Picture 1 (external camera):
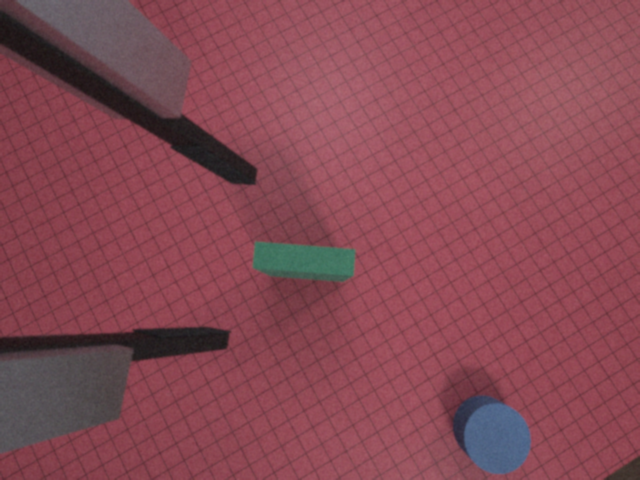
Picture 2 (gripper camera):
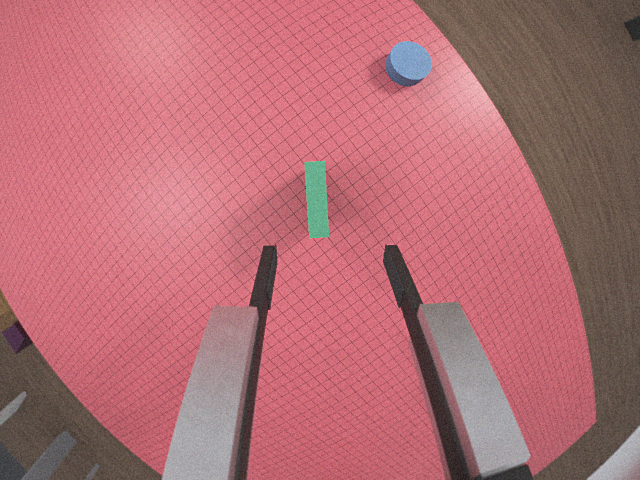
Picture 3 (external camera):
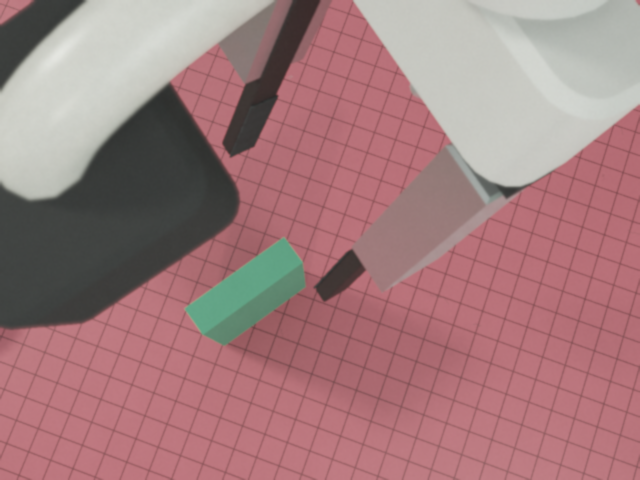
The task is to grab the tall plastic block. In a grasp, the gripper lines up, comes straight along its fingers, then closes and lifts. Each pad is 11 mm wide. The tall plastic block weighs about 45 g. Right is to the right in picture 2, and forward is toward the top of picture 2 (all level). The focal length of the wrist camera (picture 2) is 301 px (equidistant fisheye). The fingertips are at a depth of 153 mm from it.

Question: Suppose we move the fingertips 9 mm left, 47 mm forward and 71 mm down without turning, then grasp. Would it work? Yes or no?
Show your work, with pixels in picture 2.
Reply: Open fingertips: [274, 168] and [350, 168]
Their height above the table: 50 mm
Way in: clear.
The fingers overlap it by 31 mm from their tips.
Width at the pads: 13 mm
Once gripped, the pads press on it head-on.
Weight: about 45 g
Center of mass: [315, 197]
The pads can hold that.
Answer: Yes

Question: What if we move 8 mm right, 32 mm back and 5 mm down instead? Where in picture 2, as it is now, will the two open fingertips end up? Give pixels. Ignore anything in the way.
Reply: [295, 308] and [392, 306]

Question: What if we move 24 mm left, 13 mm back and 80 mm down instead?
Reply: [258, 247] and [329, 247]

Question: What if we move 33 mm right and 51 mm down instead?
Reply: [335, 236] and [412, 236]

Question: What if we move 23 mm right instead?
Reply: [322, 253] and [425, 252]

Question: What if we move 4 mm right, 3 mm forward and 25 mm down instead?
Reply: [288, 239] and [381, 239]

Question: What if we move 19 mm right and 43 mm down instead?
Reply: [314, 238] and [396, 238]

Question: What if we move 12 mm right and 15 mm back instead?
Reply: [300, 282] and [403, 280]

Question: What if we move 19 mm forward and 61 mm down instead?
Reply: [286, 207] and [364, 208]
